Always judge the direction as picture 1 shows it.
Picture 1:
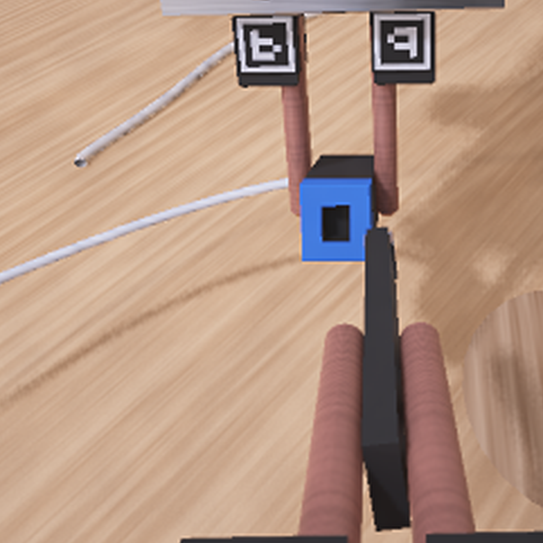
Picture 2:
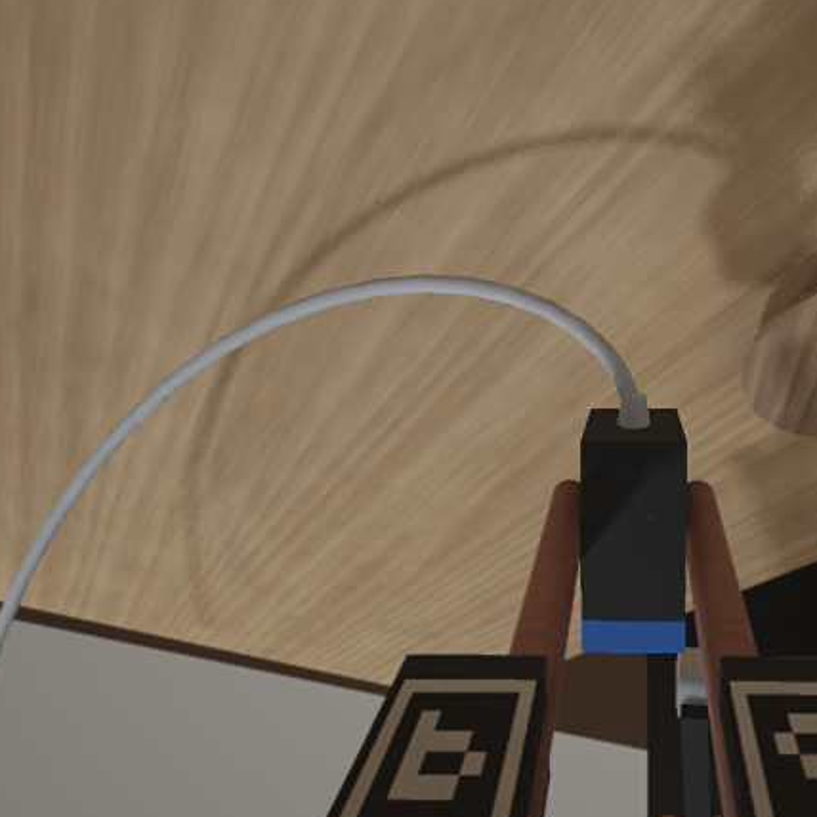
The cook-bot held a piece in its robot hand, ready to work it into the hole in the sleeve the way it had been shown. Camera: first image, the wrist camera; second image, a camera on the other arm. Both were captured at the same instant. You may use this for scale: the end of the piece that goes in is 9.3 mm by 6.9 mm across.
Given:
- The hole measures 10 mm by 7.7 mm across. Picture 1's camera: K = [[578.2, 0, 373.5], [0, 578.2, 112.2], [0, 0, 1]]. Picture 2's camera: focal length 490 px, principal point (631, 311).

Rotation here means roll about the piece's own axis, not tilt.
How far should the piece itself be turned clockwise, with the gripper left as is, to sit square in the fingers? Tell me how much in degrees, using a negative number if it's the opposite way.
6

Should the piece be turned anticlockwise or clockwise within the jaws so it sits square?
clockwise
